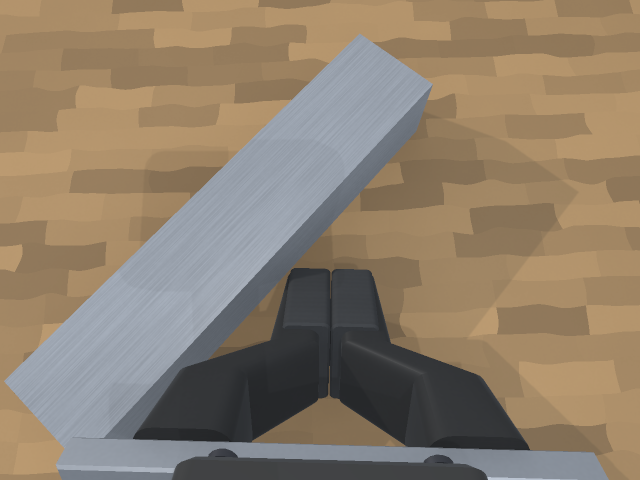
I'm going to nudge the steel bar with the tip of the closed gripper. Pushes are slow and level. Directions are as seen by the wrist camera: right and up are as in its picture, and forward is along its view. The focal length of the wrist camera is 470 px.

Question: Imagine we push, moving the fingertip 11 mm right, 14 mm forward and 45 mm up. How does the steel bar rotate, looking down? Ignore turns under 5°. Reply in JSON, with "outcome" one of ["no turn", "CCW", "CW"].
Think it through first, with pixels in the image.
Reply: The push goes from (330, 303) to (363, 152).
In the image, it goes mostly up.
The center of mass is at (247, 233). Projected to the push's height, it's at (248, 237).
The push's line passes right of the center of mass.
Pushing up, right of the center of mass, turns it counterclockwise.
Answer: {"outcome": "CCW"}

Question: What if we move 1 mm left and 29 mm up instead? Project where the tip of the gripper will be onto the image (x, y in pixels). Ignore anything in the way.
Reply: (326, 200)

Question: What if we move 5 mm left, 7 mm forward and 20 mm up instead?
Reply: (314, 230)
